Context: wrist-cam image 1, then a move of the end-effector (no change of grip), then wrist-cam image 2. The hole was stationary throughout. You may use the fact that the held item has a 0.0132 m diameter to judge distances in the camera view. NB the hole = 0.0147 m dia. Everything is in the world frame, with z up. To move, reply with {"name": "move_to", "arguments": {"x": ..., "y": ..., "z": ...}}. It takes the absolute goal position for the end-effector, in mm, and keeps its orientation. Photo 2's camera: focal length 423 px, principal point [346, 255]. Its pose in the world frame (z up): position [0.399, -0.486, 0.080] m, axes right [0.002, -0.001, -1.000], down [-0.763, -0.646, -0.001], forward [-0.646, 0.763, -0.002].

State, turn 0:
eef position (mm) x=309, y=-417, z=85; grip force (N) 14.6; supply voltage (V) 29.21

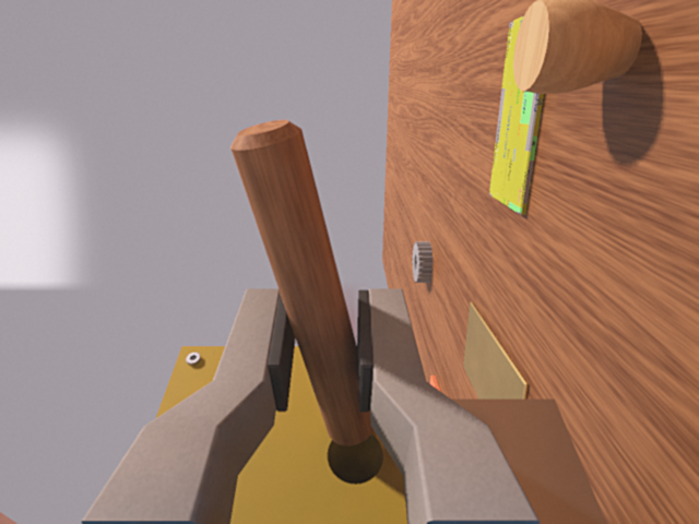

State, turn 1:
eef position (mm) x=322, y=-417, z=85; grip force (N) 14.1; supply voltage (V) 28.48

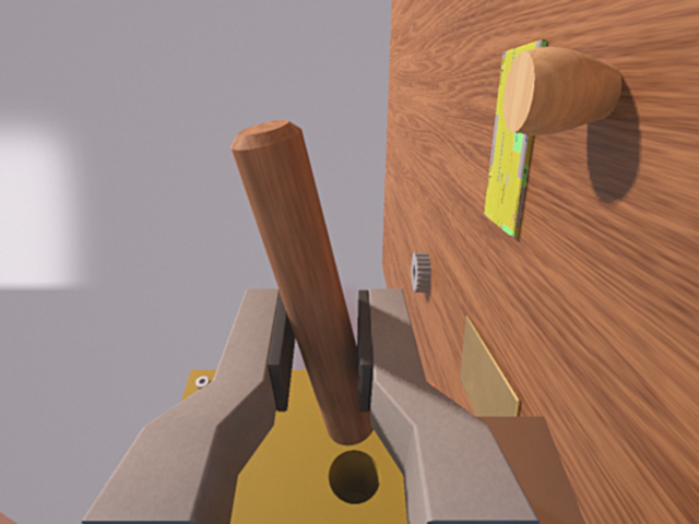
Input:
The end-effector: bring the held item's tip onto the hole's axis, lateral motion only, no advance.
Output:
{"name": "move_to", "arguments": {"x": 322, "y": -423, "z": 84}}

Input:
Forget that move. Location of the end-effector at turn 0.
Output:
x=309, y=-417, z=85

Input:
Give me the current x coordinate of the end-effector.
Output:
322

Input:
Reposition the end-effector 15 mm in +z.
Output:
{"name": "move_to", "arguments": {"x": 322, "y": -417, "z": 100}}
